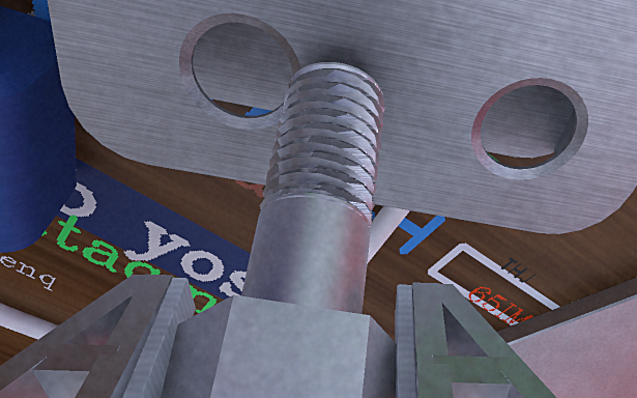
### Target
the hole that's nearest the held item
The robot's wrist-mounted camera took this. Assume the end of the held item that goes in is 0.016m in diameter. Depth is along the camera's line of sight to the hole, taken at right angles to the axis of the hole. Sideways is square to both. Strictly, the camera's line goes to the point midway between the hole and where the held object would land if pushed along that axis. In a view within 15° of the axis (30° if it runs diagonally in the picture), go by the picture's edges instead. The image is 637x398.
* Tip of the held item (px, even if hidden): (336, 96)
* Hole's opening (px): (241, 75)
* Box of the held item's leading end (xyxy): [291, 62, 381, 126]
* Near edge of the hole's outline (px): (253, 28)
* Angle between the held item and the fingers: 21°
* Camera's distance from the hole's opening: 9.9 cm
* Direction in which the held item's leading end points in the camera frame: [0.09, -0.87, 0.48]
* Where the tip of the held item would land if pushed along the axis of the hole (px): (338, 83)
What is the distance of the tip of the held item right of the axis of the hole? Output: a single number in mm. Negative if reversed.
15.3
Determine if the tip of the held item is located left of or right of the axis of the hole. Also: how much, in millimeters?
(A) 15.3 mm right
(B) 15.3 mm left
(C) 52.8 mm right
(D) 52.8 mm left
A
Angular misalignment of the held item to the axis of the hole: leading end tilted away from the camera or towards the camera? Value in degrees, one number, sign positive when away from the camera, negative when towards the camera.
-21
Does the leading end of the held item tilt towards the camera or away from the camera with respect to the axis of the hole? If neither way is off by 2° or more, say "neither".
Towards
